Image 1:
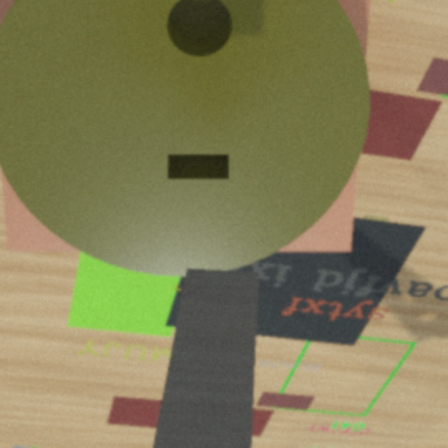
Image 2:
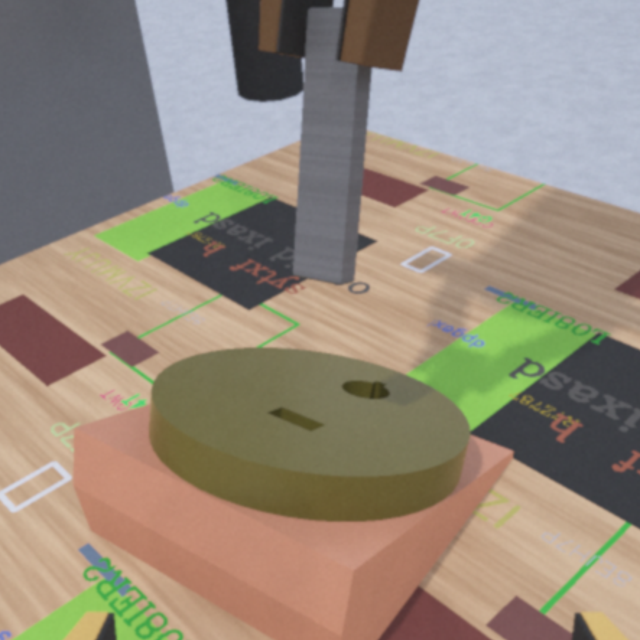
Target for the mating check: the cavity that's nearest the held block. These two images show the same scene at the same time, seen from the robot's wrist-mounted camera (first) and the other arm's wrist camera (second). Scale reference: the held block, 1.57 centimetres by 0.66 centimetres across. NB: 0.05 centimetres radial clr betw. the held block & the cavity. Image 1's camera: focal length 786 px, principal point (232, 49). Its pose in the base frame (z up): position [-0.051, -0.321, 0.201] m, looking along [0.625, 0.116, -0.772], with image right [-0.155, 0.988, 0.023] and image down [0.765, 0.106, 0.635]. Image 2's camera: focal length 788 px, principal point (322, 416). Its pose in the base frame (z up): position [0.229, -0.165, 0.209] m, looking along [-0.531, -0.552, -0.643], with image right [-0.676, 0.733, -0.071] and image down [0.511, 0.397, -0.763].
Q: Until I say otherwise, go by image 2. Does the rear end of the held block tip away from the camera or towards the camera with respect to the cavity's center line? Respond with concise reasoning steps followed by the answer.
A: If it were straight, the held block would be seen about 77° from end-on
It's seen about 80° from end-on
Its rear end leans 80 - 77 = 3° away from the camera, so its tip points towards the camera
Answer: away
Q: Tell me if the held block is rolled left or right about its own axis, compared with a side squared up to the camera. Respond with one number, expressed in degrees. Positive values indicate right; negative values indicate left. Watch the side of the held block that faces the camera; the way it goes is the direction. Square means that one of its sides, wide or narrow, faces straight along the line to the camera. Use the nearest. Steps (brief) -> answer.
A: Across its tip, its midline runs from (301, 275) to (345, 284)
Square to the camera, that would run from (296, 277) to (350, 281)
So it's rolled about 34° left
Answer: -34
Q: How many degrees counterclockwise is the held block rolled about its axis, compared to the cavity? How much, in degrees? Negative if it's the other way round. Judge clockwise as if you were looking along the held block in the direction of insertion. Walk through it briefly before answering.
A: Across its tip, its midline runs from (301, 275) to (345, 284)
Matched to the cavity, that would run from (301, 275) to (345, 284)
So it's rolled about 0°
Answer: 0
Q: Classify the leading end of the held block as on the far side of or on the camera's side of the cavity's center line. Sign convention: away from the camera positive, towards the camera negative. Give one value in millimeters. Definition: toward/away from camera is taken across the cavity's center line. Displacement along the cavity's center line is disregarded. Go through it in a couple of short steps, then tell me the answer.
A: Image 2: tip at (323, 279), cavity at (296, 418)
Image 1: tip at (222, 281), cavity at (198, 167)
Let g be the gap along the axis, d the offset away from image 2's camera, and s the offset to the right in image 2
s ≈ 2.1 mm
In image 2 it looks 38.5 mm out along the axis: 0.92 g + 0.4 d = 38.5
In image 1 it looks 24.9 mm out along the axis: 0.45 g - 0.74 d - 0.5 s = 24.9
Solving: g = 45.2 mm, d = -7.6 mm
Answer: -7.6
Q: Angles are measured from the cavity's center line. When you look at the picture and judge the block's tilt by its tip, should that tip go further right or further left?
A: The tip should go further left.
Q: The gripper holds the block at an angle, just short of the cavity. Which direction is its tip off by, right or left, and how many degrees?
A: Right, 4 degrees
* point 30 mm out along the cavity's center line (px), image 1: (197, 225)
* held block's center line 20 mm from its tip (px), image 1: (215, 342)
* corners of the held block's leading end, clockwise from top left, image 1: (189, 269), (256, 272), (255, 294), (189, 290)
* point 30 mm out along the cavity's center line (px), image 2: (309, 324)
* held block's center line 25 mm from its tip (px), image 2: (330, 184)
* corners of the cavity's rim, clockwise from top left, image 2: (266, 412), (281, 406), (325, 424), (311, 431)
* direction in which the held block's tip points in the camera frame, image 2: [-0.07, 0.94, 0.34]
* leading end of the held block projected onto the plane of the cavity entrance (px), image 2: (301, 429)
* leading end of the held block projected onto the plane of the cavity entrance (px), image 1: (219, 183)
